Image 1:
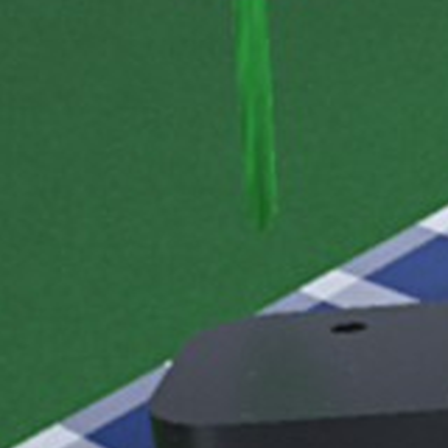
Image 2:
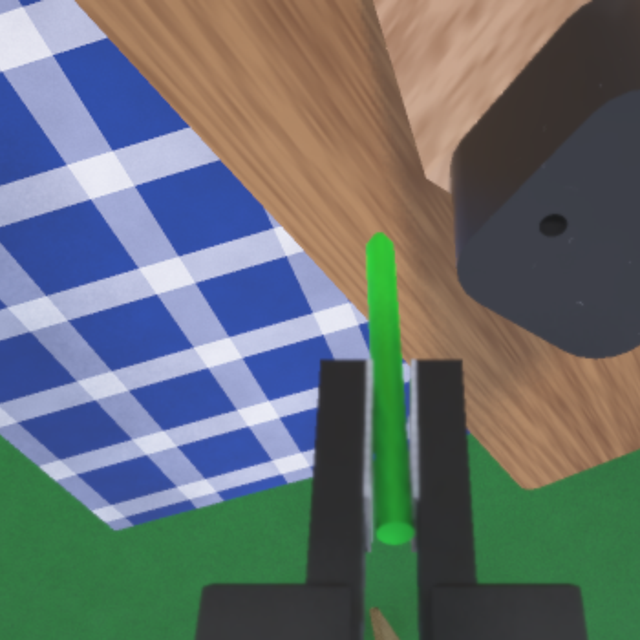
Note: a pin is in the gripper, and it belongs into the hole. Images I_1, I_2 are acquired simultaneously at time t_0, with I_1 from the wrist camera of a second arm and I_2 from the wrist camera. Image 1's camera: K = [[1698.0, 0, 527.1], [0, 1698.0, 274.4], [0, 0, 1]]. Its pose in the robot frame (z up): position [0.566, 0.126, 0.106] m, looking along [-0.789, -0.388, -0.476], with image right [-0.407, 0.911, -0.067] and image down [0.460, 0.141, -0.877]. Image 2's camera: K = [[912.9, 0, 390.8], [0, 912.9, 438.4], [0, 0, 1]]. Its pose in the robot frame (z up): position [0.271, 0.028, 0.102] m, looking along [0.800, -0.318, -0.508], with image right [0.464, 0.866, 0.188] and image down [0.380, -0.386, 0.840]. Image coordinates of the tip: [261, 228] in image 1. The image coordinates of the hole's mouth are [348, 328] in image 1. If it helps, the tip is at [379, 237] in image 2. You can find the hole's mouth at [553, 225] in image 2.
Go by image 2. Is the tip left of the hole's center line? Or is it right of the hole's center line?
left
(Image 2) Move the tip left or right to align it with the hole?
right
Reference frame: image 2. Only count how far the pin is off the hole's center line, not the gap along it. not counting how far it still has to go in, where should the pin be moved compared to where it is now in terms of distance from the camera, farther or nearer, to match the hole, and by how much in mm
farther, 7.9 mm
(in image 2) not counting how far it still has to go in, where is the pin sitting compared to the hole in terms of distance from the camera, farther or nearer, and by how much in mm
nearer, 7.9 mm
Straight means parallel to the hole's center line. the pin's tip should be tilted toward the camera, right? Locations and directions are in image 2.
yes
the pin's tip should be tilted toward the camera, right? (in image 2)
yes
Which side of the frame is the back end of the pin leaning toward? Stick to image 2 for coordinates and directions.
Right
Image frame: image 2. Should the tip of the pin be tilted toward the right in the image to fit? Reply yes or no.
yes
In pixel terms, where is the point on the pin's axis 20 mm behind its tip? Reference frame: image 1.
[254, 95]
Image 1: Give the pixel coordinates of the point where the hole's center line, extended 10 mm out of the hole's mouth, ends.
[341, 255]
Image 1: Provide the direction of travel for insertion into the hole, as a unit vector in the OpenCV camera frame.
[0.07, 0.96, 0.26]
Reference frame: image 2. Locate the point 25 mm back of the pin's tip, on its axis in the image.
[384, 337]
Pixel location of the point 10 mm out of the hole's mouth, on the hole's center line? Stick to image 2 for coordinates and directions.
[559, 262]
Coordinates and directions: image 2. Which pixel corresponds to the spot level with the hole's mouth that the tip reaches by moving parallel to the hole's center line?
[379, 207]
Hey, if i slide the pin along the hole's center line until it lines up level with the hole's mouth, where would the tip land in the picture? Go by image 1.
[267, 282]
